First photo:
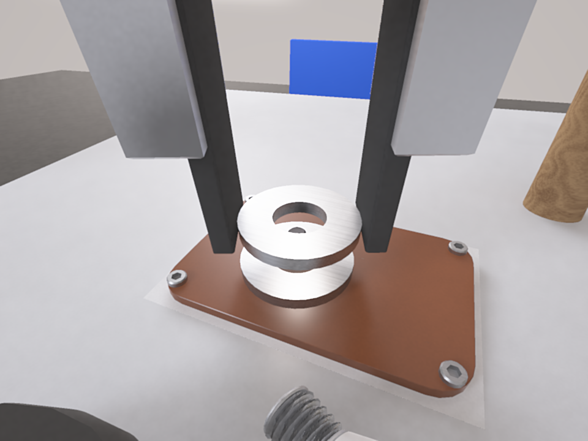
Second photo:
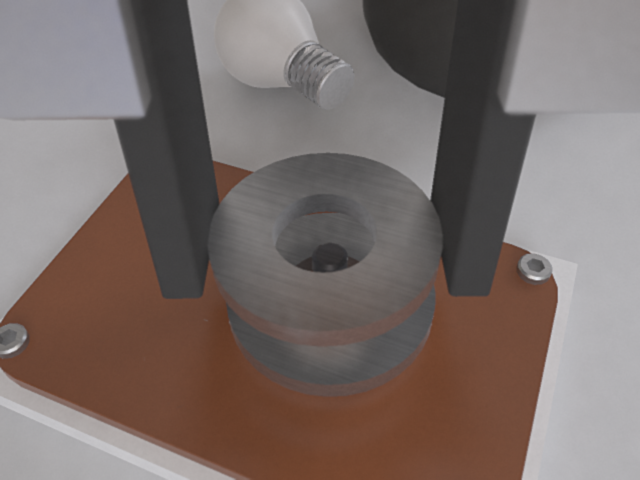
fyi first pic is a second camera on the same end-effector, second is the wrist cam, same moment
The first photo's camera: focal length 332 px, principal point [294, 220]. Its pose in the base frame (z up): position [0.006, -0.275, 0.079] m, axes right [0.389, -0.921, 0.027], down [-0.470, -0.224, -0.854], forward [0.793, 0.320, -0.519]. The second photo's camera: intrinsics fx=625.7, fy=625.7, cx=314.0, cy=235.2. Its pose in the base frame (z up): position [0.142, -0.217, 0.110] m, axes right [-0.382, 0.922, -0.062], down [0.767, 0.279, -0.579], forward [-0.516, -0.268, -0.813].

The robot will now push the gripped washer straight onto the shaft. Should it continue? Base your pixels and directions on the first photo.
Yes. It's lined up and straight, so guide it straight on.
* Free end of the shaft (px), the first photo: [296, 231]
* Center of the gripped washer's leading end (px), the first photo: [299, 228]
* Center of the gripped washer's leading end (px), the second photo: [325, 248]
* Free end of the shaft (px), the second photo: [329, 253]
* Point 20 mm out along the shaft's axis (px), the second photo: [328, 167]
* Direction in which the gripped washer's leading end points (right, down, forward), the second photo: [0.04, 0.65, 0.76]
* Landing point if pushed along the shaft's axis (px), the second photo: [325, 253]
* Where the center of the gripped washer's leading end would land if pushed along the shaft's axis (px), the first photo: [299, 231]
